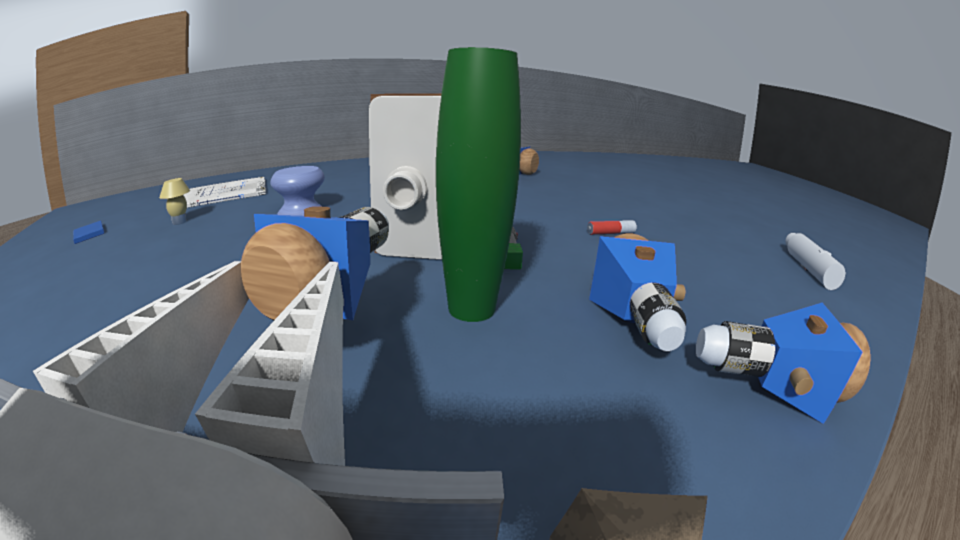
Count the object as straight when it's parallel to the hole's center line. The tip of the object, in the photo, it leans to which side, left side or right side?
right

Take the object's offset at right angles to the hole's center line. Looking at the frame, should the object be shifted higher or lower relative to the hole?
Higher

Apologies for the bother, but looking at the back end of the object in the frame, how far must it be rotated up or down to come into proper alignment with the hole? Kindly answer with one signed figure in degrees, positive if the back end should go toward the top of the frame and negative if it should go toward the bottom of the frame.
-4°

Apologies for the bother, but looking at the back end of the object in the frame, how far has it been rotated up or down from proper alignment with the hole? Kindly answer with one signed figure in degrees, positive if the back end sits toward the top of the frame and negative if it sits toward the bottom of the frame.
+4°

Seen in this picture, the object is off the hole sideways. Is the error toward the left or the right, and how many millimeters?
Toward the left, 3.4 mm

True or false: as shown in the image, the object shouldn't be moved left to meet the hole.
True

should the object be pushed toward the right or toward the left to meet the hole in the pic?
toward the right
